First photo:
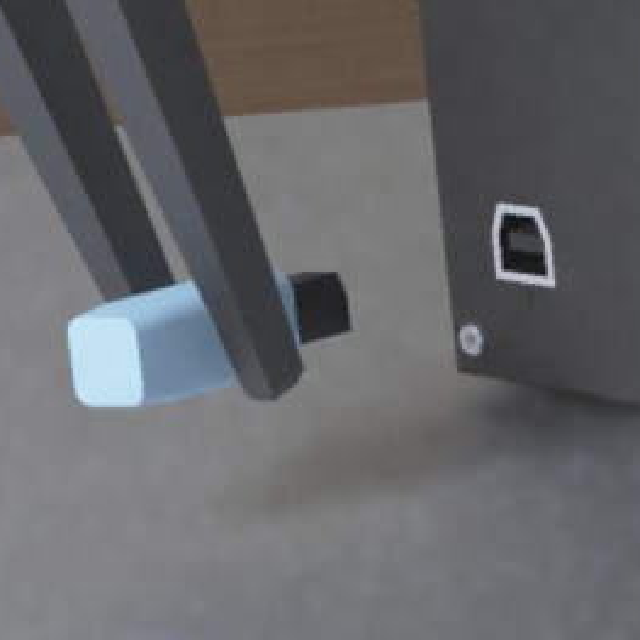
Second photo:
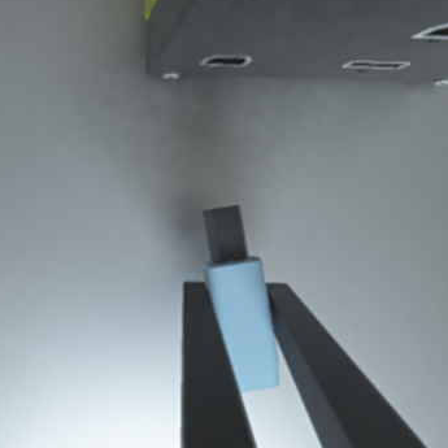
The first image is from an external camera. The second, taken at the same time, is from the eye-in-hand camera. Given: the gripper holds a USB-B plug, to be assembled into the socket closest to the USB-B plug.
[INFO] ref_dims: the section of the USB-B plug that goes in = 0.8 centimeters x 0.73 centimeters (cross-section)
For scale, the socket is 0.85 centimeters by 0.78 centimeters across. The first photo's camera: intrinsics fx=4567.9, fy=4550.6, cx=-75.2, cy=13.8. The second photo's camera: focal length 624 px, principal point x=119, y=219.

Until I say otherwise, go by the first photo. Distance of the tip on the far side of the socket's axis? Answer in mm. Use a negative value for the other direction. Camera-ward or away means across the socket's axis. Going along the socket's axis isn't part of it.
0.5

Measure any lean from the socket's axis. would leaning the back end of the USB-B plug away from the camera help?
yes

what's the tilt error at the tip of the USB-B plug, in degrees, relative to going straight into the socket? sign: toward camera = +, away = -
-10.7°
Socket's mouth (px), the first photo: x=522, y=244
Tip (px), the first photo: x=324, y=300
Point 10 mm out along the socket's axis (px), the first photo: x=463, y=261
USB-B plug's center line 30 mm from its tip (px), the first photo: x=162, y=345
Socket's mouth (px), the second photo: x=226, y=60
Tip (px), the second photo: x=221, y=207
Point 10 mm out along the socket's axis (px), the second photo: x=226, y=106
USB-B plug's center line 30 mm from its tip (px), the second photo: x=244, y=340
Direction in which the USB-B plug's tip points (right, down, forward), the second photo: [-0.16, -0.99, 0.02]
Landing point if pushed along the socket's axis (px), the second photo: x=224, y=60
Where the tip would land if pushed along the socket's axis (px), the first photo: x=518, y=242

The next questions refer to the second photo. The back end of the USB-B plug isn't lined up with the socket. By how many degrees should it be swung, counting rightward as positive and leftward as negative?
-10.6°

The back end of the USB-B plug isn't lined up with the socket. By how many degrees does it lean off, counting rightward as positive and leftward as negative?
+10.6°
